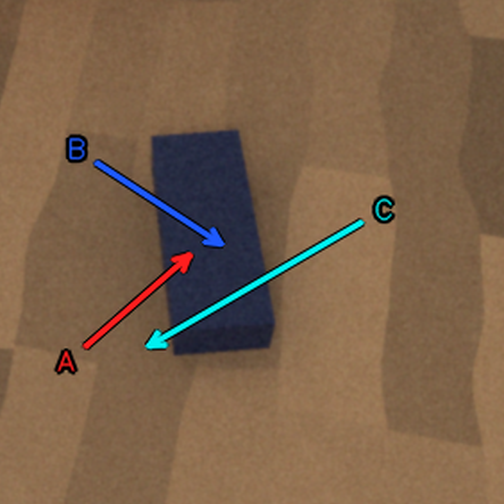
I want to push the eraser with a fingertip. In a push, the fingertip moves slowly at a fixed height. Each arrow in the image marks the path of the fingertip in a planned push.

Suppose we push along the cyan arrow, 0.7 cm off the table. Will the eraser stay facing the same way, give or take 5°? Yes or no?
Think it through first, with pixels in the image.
The push goes from (360, 222) to (149, 345).
In the image, it goes mostly left.
The center of mass is at (207, 237).
The push's line passes below the center of mass.
Pushing left, below the center of mass, turns it clockwise.
Answer: No
